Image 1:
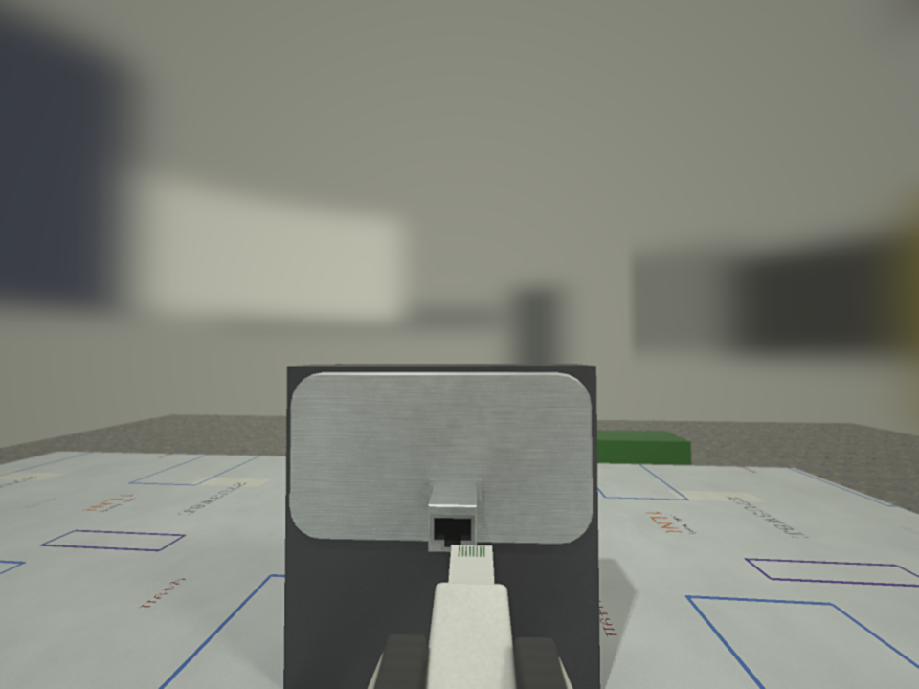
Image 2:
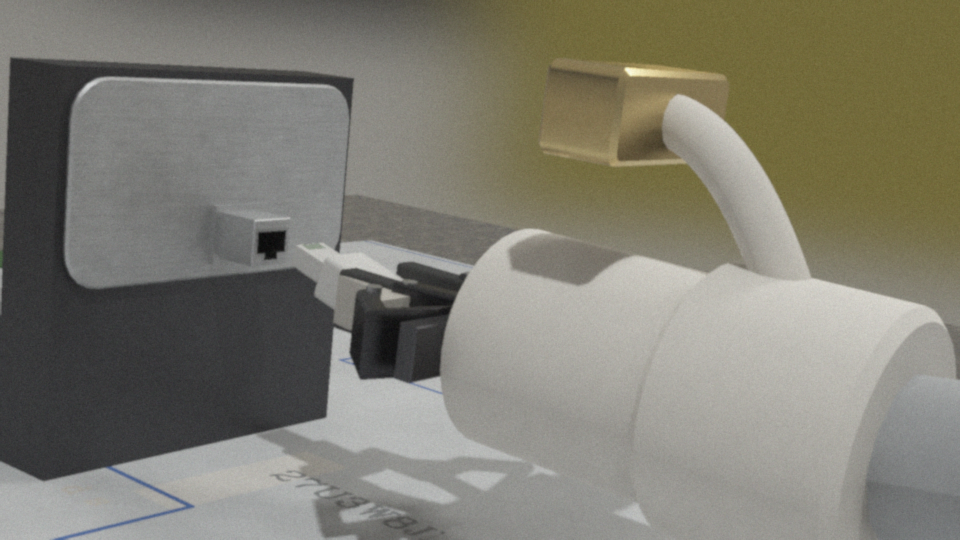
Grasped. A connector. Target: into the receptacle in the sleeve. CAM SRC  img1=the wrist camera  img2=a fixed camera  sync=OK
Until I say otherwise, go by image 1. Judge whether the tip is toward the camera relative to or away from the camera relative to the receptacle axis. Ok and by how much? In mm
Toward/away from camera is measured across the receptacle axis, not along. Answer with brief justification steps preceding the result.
Image 1: tip at [471, 554], receptacle at [452, 529]
Image 2: tip at [306, 253], receptacle at [271, 242]
Let g be the gap along the axis, d the offset away from image 1's camera, and s the offset to the right in image 1
s ≈ 6.3 mm
In image 1 it looks 5.7 mm out along the axis: 0.45 g + 0.89 d - 0.05 s = 5.7
In image 2 it looks 11.5 mm out along the axis: 0.7 g + 0.12 d + 0.7 s = 11.5
Solving: g = 9.8 mm, d = 1.8 mm
So: Away, 1.8 mm
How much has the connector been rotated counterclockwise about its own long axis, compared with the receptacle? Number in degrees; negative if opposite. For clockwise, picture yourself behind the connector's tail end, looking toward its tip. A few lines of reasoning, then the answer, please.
Across its tip, its midline runs from [451, 553] to [491, 554]
Matched to the receptacle, that would run from [451, 553] to [491, 554]
So it's rolled about 0°
So: 0
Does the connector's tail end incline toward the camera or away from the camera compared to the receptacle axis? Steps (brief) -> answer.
If it were straight, the connector would be seen about 30° from end-on
It's seen about 46° from end-on
Its tail end leans 46 - 30 = 16° away from the camera, so its tip points toward the camera
So: Away
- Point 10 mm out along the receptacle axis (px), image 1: [450, 546]
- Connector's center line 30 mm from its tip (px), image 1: [470, 676]
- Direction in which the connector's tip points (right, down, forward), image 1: [0.04, -0.24, 0.97]
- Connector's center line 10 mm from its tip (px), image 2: [327, 266]
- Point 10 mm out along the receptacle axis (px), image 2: [293, 247]
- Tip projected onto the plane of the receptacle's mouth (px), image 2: [285, 247]
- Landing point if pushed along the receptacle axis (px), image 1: [471, 536]
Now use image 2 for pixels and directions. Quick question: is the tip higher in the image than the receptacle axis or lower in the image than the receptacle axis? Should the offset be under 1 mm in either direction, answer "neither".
neither
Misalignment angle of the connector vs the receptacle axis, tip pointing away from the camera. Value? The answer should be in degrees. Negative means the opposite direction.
-4
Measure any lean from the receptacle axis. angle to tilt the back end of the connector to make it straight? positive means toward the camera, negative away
+4°
